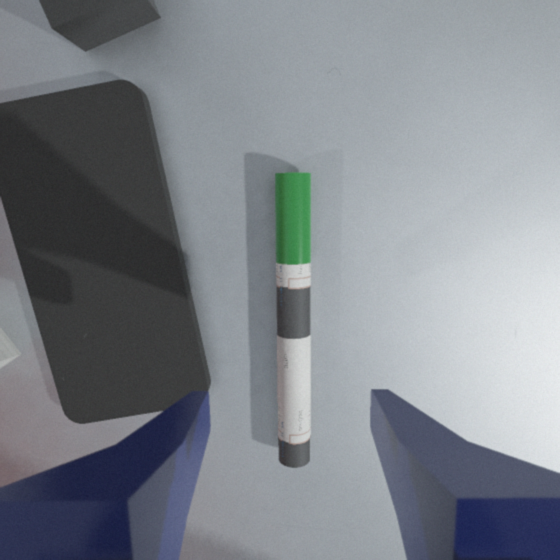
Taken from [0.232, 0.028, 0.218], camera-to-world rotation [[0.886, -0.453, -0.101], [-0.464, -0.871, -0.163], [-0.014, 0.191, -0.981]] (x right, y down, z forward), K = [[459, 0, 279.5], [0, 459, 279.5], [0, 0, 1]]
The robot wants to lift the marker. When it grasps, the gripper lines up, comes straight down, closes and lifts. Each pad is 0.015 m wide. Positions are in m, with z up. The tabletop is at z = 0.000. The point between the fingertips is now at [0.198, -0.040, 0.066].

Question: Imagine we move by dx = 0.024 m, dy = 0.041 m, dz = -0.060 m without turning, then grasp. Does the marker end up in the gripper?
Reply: Yes.

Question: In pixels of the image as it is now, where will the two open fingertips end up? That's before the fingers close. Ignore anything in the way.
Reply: [232, 255] and [355, 253]

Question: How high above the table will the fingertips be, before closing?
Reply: 0.006 m
